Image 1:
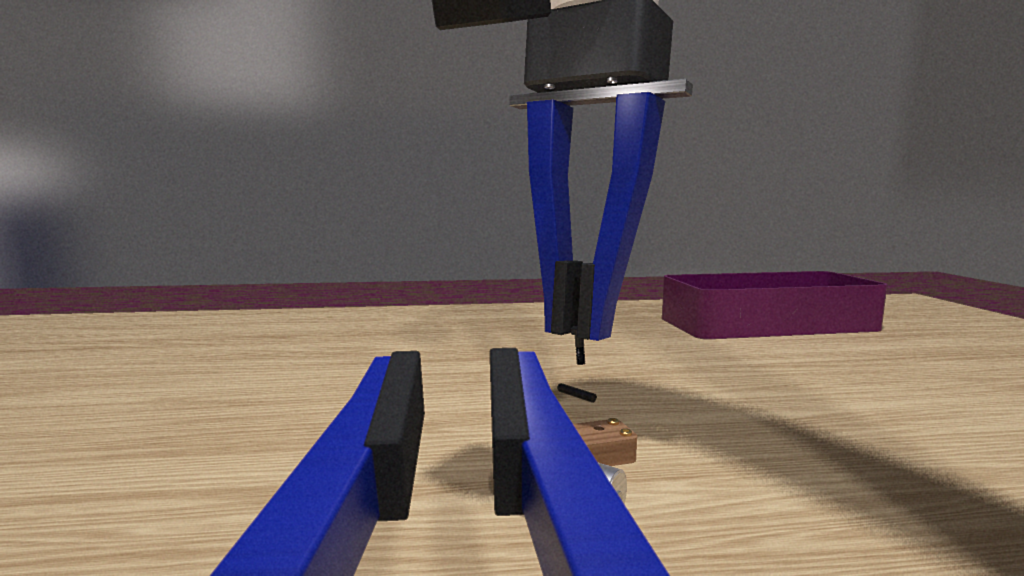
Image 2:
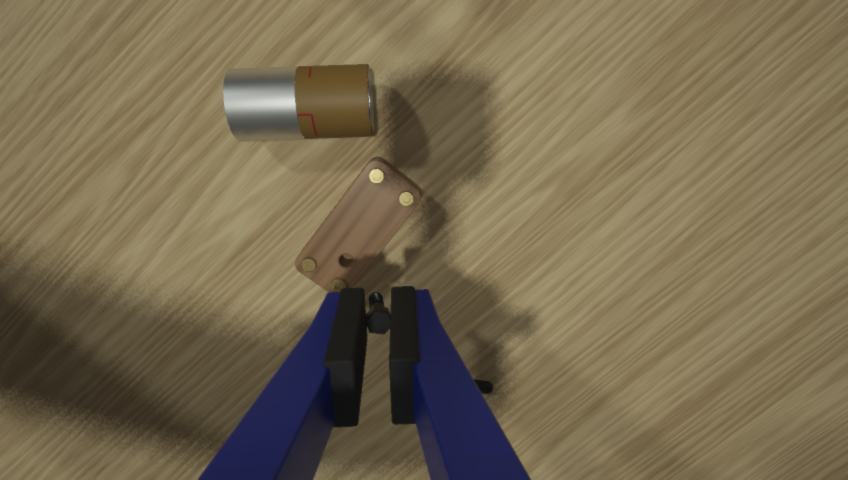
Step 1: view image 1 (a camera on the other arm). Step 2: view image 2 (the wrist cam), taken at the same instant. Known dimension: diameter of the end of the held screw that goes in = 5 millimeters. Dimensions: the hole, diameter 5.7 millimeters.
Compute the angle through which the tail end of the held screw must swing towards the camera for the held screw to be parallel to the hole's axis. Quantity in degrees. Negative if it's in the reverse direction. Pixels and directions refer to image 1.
+2
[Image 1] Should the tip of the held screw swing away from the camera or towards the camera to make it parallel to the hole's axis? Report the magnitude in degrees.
2 degrees away
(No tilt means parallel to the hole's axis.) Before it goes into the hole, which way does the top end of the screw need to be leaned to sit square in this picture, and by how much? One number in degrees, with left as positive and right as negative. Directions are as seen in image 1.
-5°
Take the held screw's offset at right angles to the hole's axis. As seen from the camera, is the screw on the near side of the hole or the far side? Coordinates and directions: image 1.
far
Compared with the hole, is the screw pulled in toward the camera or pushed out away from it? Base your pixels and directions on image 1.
Pushed out
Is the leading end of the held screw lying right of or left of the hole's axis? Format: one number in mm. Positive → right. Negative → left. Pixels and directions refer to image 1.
-10.5
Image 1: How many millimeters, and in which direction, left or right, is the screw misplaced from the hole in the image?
10.5 mm, left
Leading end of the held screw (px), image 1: (581, 363)
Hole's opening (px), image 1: (599, 427)
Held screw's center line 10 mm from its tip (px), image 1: (579, 345)
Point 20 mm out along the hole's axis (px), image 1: (600, 391)
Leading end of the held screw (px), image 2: (375, 298)
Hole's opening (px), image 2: (345, 261)
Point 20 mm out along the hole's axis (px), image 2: (340, 278)
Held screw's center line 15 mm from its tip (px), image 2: (378, 316)
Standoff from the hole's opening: 31.7 mm
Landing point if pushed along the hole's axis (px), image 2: (379, 268)
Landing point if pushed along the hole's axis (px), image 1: (579, 419)
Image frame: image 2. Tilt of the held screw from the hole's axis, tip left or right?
Left
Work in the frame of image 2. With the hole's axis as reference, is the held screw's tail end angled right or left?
Right
